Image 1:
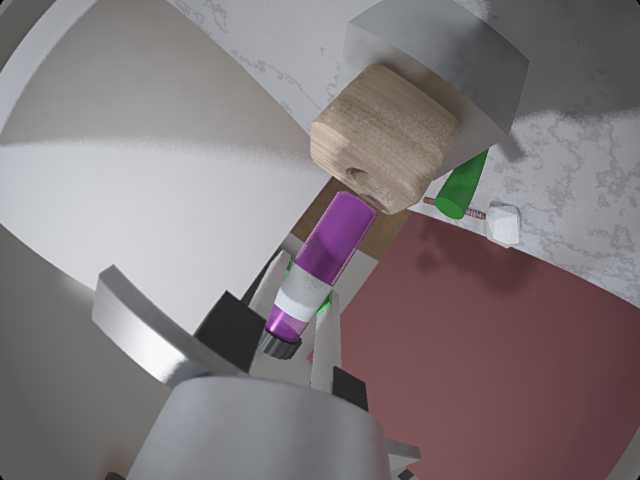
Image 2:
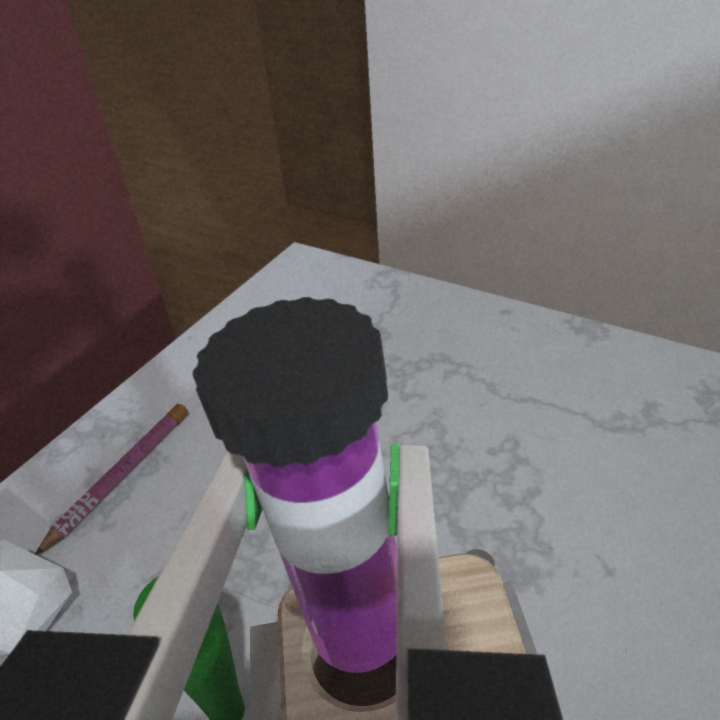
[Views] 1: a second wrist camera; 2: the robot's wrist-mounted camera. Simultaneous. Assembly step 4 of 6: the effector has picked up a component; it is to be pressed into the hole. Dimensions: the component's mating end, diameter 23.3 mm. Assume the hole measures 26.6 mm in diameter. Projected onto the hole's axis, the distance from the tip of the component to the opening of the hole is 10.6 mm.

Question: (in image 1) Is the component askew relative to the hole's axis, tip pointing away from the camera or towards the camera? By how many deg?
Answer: towards, 1 degree
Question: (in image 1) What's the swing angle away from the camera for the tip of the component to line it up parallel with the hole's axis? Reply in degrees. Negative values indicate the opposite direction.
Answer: 1
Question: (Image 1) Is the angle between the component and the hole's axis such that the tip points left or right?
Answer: left
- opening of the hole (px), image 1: (369, 187)
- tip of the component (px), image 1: (358, 203)
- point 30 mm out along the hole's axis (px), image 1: (335, 234)
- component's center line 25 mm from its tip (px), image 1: (331, 245)
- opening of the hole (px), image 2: (363, 646)
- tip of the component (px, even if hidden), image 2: (360, 624)
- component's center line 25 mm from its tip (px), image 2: (344, 566)
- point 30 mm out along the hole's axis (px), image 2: (354, 581)
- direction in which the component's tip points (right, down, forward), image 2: [0.12, 0.75, 0.65]
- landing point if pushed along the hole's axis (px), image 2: (363, 645)
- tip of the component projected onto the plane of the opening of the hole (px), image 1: (369, 187)
